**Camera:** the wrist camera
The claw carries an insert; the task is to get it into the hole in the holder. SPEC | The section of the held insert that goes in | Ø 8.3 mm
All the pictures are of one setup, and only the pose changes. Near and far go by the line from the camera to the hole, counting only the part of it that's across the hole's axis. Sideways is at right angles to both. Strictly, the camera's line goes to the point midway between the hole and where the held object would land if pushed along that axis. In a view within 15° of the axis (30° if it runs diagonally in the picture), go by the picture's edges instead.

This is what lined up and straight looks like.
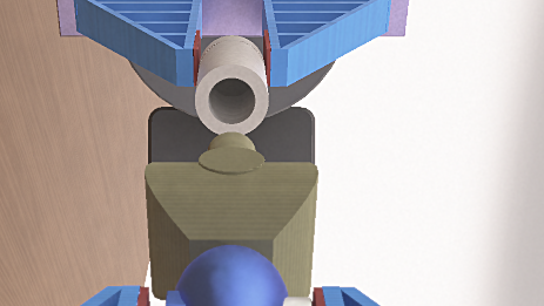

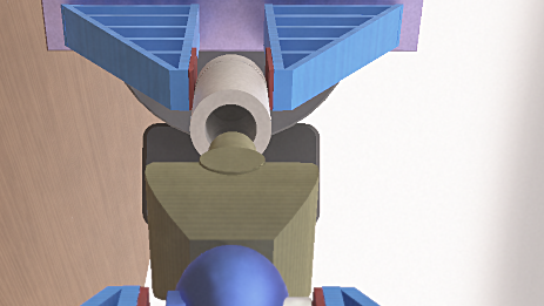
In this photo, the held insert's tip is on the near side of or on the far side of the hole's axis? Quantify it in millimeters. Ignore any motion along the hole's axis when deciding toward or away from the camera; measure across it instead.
Far side, 0.3 mm
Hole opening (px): [230, 129]
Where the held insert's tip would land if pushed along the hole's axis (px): [232, 131]

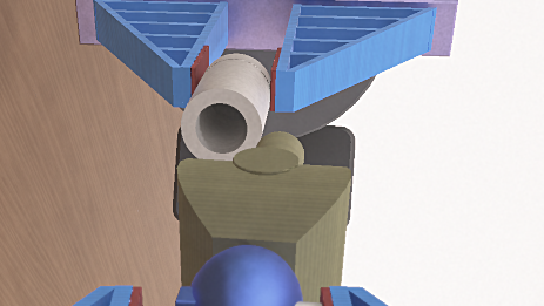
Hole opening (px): [221, 128]
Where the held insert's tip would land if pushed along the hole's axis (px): [283, 133]

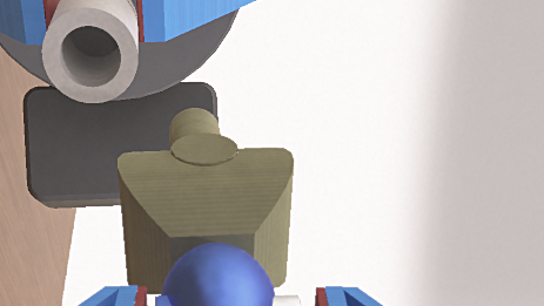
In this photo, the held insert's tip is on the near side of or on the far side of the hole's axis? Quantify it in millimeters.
Far side, 11.8 mm
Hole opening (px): [90, 57]
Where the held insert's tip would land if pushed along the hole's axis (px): [194, 129]

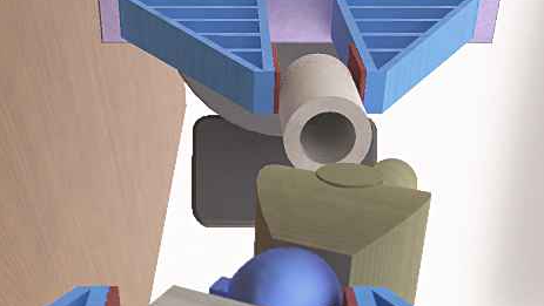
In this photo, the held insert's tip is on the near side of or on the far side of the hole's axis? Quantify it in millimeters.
Far side, 8.4 mm
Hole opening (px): [327, 138]
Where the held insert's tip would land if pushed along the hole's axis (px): [386, 164]

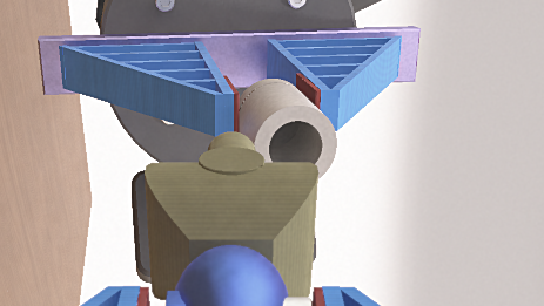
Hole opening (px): [295, 147]
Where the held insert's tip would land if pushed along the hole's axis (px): [229, 149]

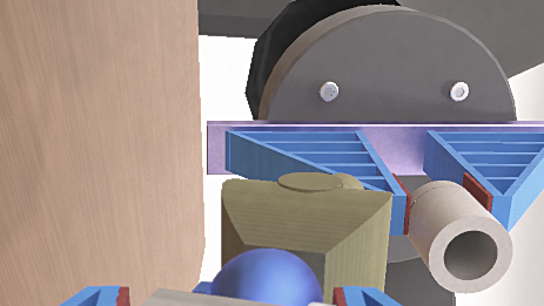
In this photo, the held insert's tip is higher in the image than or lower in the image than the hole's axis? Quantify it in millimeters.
Higher, 11.2 mm
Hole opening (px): [470, 255]
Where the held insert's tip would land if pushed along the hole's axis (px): [340, 194]

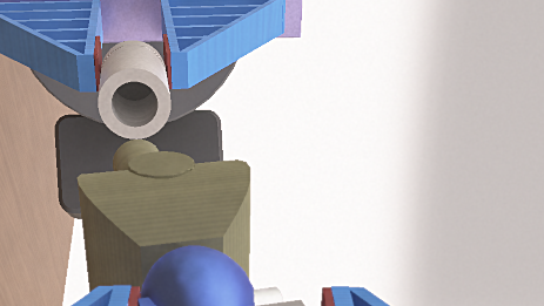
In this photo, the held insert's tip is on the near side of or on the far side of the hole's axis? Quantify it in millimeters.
Near side, 0.3 mm
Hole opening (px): [134, 104]
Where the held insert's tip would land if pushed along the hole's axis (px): [135, 102]
